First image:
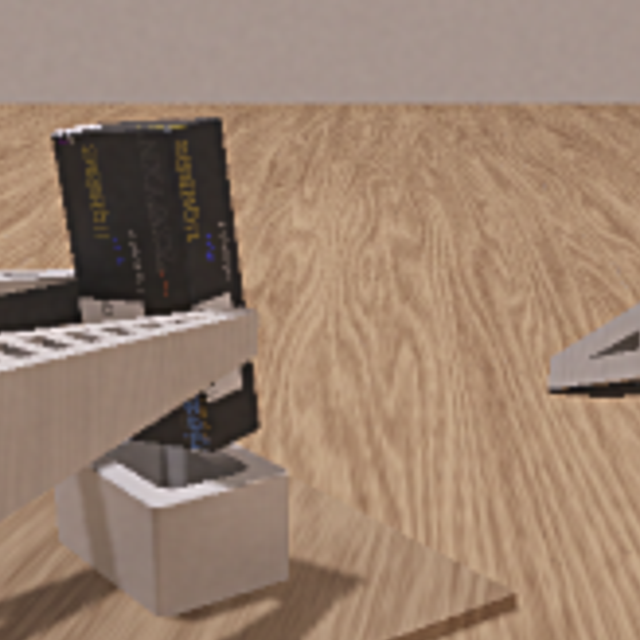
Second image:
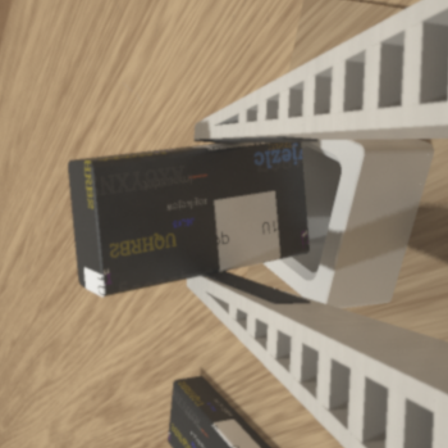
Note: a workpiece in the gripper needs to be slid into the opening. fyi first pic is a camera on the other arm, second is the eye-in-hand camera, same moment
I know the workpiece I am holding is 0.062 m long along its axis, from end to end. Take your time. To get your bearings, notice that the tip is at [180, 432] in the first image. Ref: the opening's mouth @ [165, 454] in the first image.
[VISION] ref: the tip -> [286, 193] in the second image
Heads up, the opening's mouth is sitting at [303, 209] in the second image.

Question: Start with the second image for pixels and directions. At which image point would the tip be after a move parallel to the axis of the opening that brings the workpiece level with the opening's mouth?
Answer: [303, 193]

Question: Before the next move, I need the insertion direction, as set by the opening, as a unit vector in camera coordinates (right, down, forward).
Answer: [0.94, -0.01, 0.34]

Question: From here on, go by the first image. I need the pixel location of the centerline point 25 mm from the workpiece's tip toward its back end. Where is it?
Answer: [163, 313]

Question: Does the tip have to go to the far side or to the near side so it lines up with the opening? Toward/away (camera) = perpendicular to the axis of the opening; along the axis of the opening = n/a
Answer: Far side

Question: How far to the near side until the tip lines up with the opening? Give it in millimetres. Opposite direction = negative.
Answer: -3

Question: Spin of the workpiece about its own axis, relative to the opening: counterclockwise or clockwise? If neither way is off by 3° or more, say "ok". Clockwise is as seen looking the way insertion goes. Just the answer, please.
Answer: Counterclockwise

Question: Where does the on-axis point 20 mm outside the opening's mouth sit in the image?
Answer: [160, 362]

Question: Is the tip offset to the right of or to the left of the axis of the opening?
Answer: Right

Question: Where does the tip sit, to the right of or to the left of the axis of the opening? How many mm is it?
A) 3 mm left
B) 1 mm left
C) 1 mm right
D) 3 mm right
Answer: D

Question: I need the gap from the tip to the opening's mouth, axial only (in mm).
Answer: 6

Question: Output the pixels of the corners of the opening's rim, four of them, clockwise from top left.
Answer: [92, 440], [162, 425], [242, 468], [169, 487]

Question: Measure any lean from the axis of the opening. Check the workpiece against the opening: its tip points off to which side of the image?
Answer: Right

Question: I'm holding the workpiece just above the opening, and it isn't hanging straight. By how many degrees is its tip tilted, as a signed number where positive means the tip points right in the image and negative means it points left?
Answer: 6°

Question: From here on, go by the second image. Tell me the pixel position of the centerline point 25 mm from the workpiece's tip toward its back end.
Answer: [211, 205]

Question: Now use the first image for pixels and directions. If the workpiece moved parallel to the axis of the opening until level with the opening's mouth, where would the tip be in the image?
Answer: [181, 458]

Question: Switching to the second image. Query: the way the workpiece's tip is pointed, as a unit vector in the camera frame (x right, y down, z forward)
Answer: [0.92, -0.10, 0.39]

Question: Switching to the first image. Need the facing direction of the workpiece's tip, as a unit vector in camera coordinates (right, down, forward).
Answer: [0.10, 0.94, 0.33]

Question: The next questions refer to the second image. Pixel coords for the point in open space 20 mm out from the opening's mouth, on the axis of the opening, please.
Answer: [243, 212]

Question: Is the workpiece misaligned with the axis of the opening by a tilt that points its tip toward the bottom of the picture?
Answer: No
